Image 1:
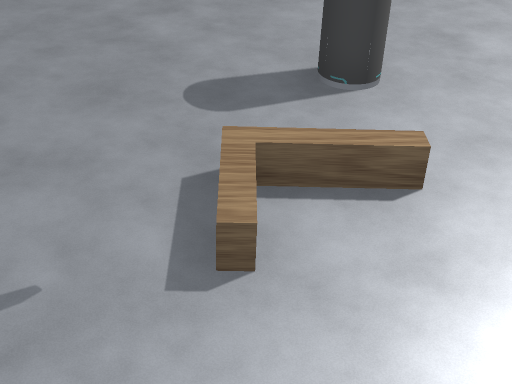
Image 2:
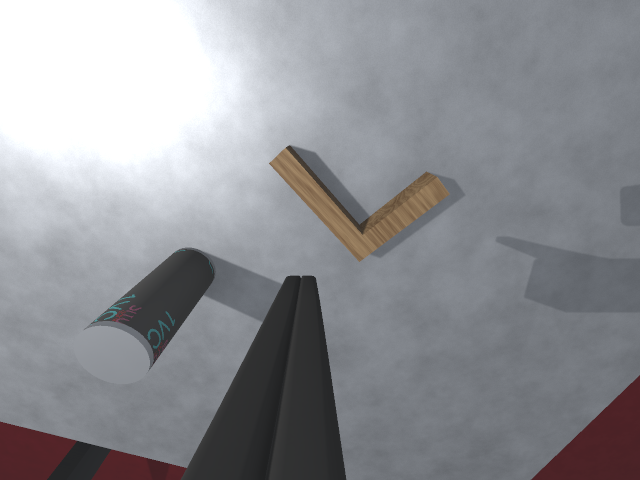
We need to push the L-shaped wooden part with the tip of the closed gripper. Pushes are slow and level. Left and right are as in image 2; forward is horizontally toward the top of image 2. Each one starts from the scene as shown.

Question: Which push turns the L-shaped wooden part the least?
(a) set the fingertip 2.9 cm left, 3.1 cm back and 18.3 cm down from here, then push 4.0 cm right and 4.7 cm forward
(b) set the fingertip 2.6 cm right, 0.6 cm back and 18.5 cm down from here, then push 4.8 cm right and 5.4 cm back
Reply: (b)

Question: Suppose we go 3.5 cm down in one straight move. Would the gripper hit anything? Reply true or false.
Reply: false

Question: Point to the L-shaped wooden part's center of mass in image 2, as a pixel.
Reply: [355, 206]

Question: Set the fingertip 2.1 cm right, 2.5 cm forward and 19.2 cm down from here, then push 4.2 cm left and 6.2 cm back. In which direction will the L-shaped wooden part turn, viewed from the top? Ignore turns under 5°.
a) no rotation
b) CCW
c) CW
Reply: b

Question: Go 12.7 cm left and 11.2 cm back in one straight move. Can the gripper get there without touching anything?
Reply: Yes.

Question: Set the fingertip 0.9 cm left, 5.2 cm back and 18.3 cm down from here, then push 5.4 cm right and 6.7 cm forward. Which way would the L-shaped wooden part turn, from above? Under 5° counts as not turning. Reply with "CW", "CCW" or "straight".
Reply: CW

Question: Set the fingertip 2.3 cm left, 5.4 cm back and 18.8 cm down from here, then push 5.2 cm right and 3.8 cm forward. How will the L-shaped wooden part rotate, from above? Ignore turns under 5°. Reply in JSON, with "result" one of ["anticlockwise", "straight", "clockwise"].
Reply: {"result": "clockwise"}

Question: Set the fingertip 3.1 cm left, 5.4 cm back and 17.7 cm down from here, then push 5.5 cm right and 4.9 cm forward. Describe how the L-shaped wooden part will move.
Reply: It slides, and turns clockwise by about 20° (seen from above).

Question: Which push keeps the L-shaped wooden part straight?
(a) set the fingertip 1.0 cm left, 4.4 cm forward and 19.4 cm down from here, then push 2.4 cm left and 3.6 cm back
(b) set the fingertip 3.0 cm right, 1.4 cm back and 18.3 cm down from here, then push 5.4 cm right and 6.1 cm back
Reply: (b)
